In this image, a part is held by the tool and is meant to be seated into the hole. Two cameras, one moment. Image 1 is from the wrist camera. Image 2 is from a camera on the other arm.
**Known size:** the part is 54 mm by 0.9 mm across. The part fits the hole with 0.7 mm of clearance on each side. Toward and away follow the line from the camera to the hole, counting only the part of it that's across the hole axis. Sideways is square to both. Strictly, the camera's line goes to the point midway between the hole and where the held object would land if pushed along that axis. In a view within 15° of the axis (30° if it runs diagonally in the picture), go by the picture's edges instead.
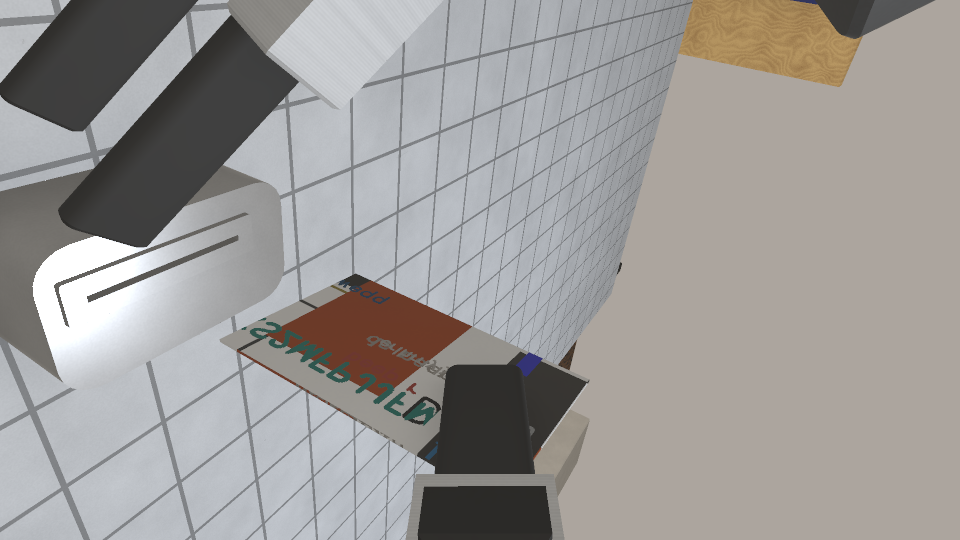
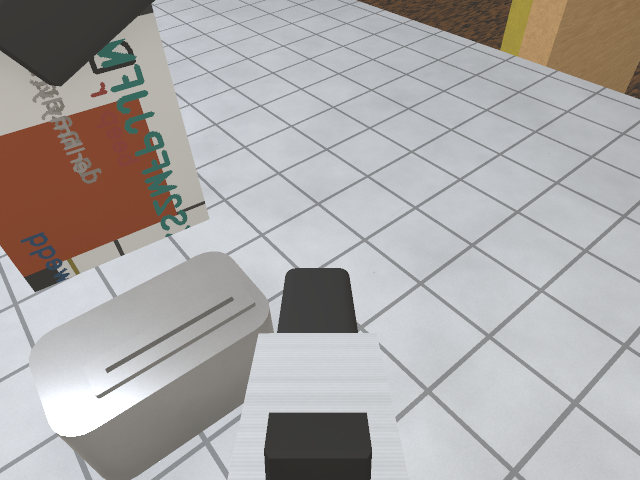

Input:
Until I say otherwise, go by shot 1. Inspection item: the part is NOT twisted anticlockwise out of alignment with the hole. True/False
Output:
True
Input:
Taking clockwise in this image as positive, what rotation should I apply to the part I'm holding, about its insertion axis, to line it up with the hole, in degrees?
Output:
-4°
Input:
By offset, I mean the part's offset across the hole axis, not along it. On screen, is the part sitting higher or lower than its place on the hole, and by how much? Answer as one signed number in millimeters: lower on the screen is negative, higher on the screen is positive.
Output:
+7.4 mm
